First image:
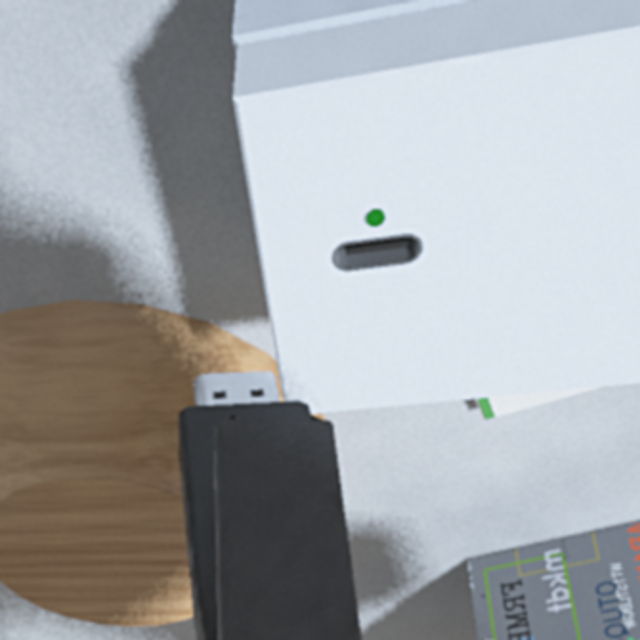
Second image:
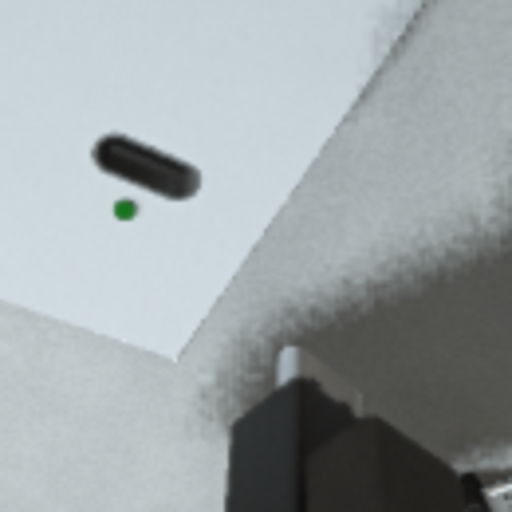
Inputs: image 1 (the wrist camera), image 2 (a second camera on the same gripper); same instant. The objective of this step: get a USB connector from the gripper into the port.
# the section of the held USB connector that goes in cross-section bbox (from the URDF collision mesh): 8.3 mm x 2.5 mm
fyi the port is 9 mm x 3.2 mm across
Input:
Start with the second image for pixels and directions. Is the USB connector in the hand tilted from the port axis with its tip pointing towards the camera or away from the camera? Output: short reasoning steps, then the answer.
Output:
If it were straight, the USB connector would be seen about 47° from end-on
It's seen about 42° from end-on
Its back end leans 47 - 42 = 5° towards the camera, so its tip points away from the camera
Answer: Away
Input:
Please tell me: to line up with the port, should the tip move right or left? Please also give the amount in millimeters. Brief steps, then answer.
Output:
Tip at (319, 375), port at (147, 168)
Gap along the axis ≈ 17.4 mm
Pushed straight in, it lands at (295, 233)
Its miss has a component of 138.8 px right
Scale that way ≈ 11.66 px/mm
Offset = 138.8 / 11.66 = 11.9 mm
Answer: Left, 11.9 mm
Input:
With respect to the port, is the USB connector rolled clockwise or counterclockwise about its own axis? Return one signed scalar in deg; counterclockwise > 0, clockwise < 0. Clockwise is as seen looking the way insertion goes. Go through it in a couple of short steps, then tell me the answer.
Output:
Across its tip, its midline runs from (308, 384) to (330, 367)
Matched to the port, that would run from (311, 385) to (328, 365)
So it's rolled about 12° clockwise
Answer: -12
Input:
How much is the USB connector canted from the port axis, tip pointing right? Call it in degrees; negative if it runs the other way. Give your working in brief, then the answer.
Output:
Tip at (319, 375)
10 mm back along its center line: (318, 466)
If it were straight, that would be at (336, 472)
The difference has a component of 17.0 px left
At about 13.36 px/mm, that's 17.0 / 13.36 = 1.3 mm
Its back end leans asin(1.3 / 10) = 7° that way, so its tip points right
Answer: 7
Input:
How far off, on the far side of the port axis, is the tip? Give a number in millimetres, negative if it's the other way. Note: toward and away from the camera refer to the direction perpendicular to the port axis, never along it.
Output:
8.7
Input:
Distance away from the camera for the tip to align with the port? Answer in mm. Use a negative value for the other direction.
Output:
-8.7
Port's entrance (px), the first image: (376, 252)
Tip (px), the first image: (234, 380)
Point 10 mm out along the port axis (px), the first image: (381, 314)
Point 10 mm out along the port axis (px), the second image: (152, 248)
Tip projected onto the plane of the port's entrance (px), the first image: (241, 269)
